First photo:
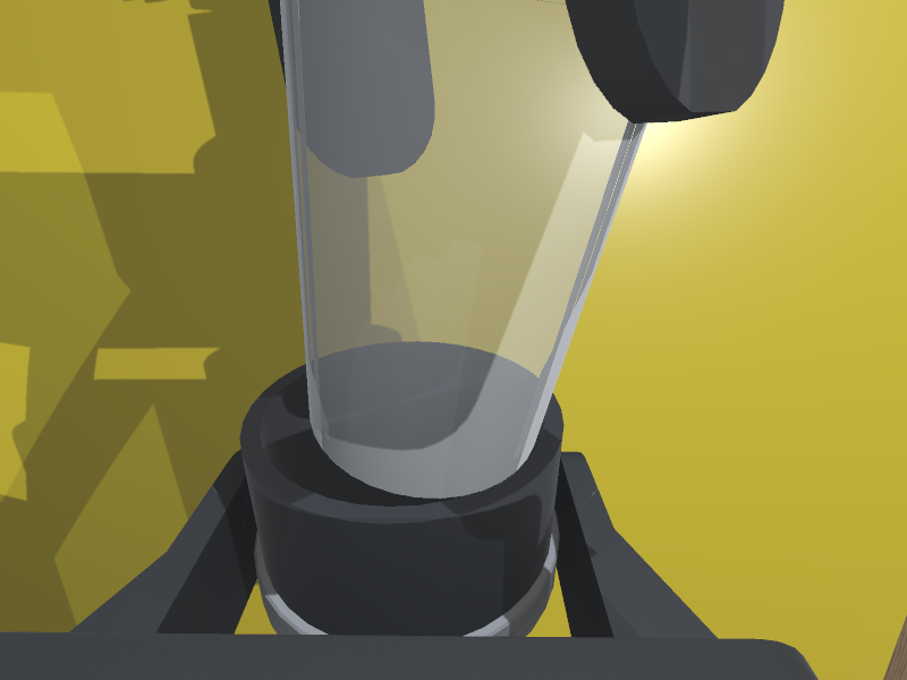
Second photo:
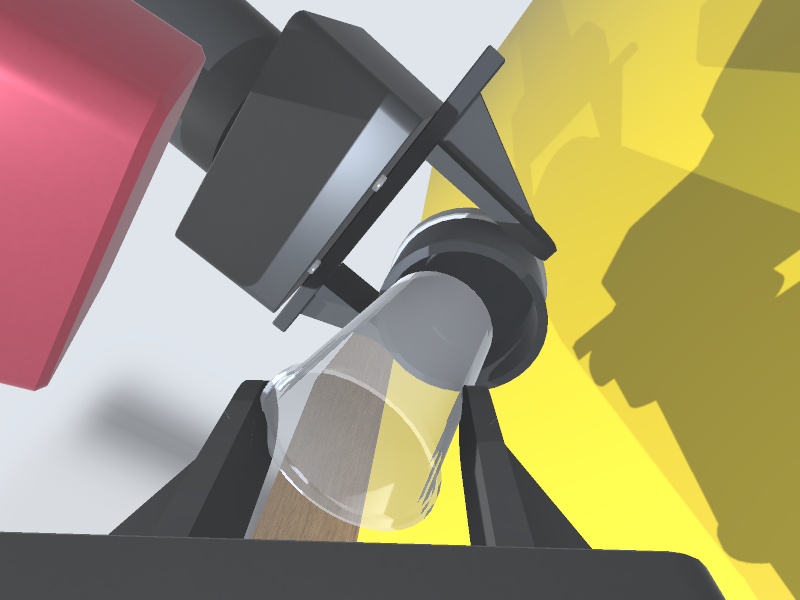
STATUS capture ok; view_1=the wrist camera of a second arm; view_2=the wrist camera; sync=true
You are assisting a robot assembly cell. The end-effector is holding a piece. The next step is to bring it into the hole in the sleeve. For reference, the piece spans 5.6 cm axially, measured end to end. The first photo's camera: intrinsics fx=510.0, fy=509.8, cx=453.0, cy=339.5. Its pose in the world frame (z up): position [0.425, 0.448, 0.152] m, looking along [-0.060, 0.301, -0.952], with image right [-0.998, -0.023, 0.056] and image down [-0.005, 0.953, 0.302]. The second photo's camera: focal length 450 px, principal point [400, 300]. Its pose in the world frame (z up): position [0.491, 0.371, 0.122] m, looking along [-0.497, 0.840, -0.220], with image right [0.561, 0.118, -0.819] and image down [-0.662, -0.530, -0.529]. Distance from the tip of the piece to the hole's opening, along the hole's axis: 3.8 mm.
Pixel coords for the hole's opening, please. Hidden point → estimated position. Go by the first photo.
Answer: [405, 407]
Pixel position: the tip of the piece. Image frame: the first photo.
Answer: [426, 406]
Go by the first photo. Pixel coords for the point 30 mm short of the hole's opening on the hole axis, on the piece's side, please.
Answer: [398, 228]
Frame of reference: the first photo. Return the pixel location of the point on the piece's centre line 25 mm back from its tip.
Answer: [446, 258]
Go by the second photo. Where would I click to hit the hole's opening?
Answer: [458, 322]
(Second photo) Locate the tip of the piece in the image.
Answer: [435, 324]
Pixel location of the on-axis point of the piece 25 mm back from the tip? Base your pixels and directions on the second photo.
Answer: [402, 370]
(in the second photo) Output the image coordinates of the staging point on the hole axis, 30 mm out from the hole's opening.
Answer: [446, 381]
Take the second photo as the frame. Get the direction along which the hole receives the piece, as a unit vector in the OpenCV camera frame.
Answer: [0.21, -0.44, 0.87]
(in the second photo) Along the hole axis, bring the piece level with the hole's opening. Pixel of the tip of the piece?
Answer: [436, 318]
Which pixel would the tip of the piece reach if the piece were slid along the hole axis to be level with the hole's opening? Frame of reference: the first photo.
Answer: [426, 426]
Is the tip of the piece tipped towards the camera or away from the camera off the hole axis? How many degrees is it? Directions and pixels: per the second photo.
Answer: 2° towards
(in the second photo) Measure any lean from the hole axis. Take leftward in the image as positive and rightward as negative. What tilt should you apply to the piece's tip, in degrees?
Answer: 11°
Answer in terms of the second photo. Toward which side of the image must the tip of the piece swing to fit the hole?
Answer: Left
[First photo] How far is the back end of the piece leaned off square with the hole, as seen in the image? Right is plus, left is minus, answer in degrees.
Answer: 6°
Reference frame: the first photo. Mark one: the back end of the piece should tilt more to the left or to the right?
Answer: left
